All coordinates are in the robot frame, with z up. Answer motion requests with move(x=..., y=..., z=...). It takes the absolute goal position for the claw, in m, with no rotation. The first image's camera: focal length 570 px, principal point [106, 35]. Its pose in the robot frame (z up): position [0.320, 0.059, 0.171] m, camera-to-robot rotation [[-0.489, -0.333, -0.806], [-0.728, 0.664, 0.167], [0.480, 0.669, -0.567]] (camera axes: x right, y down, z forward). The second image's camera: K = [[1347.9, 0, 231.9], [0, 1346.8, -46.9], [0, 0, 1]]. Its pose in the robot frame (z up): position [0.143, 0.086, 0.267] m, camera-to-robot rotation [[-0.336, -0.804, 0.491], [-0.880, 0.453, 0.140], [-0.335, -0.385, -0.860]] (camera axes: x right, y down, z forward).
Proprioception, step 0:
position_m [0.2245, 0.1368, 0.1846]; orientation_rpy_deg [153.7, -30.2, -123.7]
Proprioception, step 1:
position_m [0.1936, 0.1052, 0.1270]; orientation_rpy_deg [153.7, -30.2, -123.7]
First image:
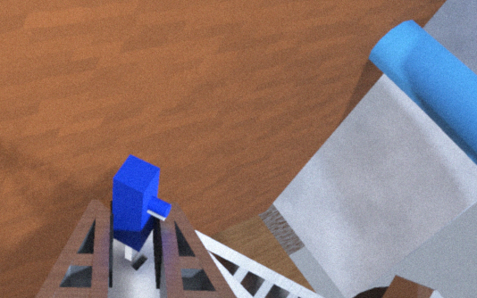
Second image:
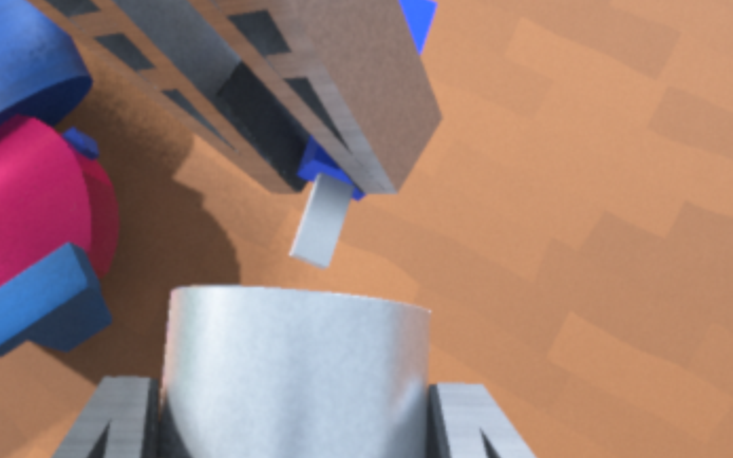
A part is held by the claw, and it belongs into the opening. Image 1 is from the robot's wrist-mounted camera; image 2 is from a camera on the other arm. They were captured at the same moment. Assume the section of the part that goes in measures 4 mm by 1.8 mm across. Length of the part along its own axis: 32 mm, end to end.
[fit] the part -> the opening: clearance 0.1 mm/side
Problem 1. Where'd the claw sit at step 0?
[0.2245, 0.1368, 0.1846]
